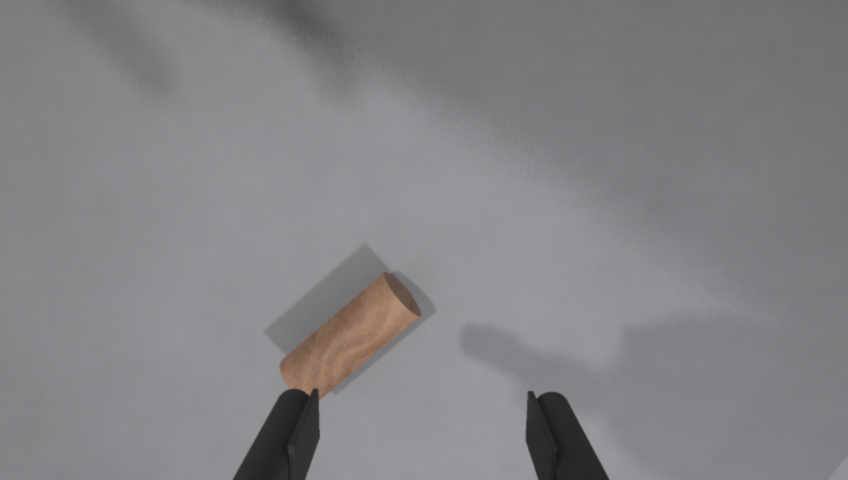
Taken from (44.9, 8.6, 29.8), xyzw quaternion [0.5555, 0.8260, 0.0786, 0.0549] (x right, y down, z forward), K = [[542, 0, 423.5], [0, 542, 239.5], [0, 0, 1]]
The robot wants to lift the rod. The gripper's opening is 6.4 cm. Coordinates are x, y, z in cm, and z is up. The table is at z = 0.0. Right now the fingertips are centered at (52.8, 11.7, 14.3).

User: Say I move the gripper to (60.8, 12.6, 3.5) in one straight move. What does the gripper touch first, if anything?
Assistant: Nothing

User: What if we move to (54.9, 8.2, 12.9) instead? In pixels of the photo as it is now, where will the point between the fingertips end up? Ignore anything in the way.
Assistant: (303, 408)

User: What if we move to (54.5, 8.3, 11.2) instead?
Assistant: (320, 377)

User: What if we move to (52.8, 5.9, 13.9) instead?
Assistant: (250, 341)
